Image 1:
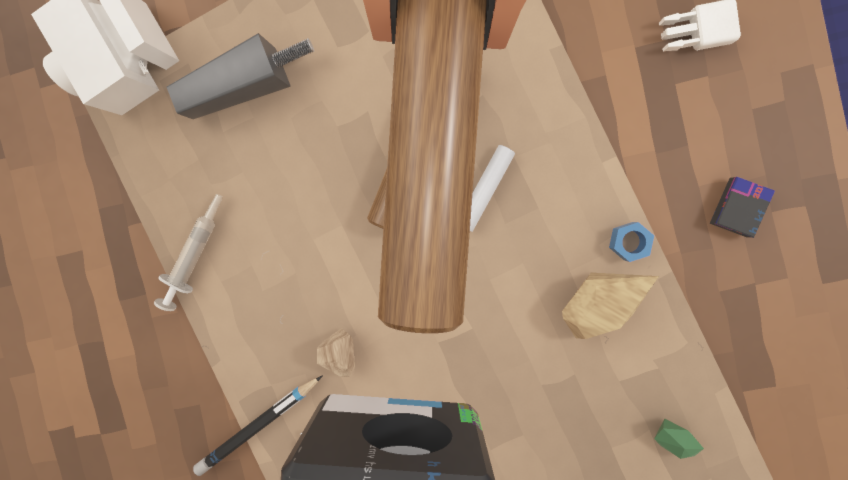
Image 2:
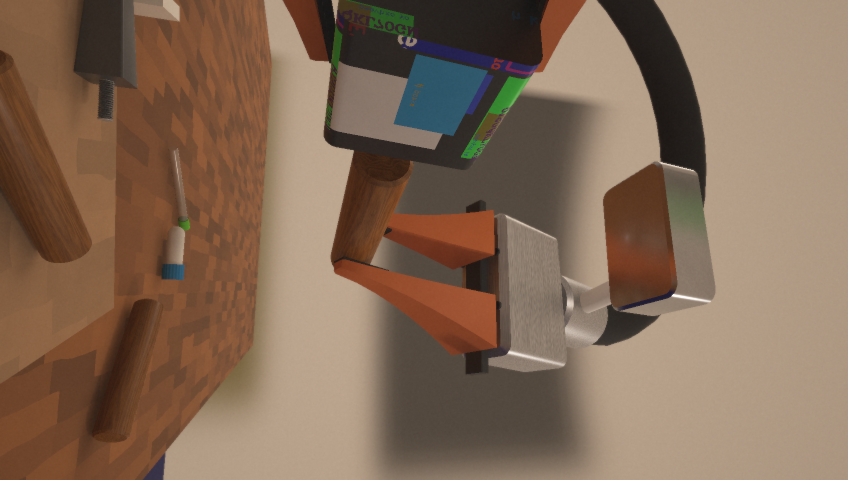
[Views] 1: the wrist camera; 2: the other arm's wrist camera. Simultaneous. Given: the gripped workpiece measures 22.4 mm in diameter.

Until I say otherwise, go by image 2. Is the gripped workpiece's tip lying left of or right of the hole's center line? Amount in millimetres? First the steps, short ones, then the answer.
Tip at [384, 158], hole at [407, 107]
Gap along the axis ≈ 27.9 mm
Pushed straight in, it lands at [400, 109]
Its miss has a component of 6.0 px left
Scale that way ≈ 3.25 px/mm
Offset = 6.0 / 3.25 = 1.8 mm
Answer: left, 1.8 mm

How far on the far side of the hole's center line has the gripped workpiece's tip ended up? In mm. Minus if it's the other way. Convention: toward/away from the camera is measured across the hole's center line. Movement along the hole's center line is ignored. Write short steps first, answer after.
Image 2: tip at [384, 158], hole at [407, 107]
Image 1: tip at [420, 324], hole at [407, 431]
Let g be the gap along the axis, d the offset away from image 2's camera, and s the offset to the right in image 2
s ≈ -1.8 mm
In image 2 it looks 19.6 mm out along the axis: 0.65 g - 0.76 d - 0.01 s = 19.6
In image 1 it looks 1.4 mm across the axis (right is positive): -0.98 d + 0.19 s = 1.4
Solving: g = 28.0 mm, d = -1.8 mm
Answer: -1.8
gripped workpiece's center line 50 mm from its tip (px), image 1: [433, 131]
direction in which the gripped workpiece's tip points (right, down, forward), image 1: [-0.07, 1.00, 0.05]
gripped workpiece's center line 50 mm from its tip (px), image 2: [364, 217]
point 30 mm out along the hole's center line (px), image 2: [389, 159]
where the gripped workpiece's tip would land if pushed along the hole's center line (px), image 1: [412, 428]
